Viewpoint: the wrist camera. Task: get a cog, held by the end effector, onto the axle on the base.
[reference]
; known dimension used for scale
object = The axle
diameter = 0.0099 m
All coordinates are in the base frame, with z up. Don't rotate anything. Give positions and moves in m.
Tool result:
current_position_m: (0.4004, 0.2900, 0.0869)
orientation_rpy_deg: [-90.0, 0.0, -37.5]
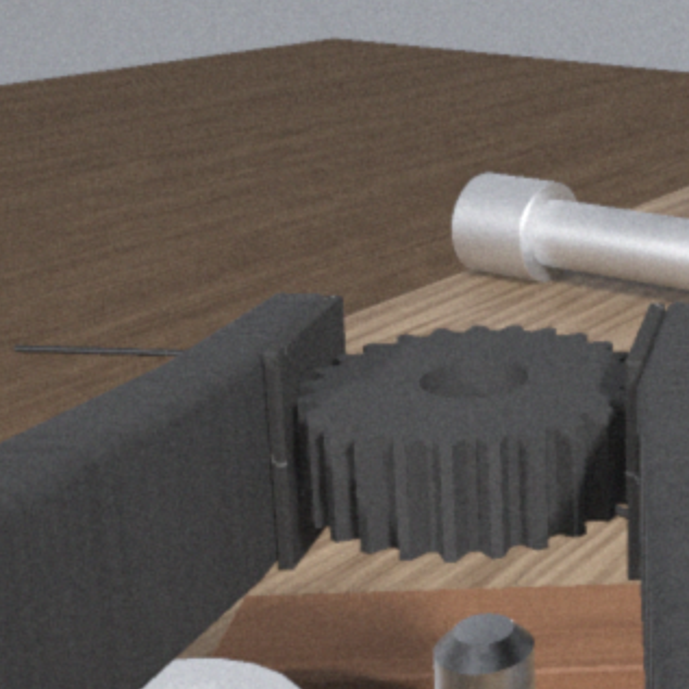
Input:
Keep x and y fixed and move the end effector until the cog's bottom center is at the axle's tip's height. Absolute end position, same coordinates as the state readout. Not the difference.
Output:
(0.4004, 0.2900, 0.0721)
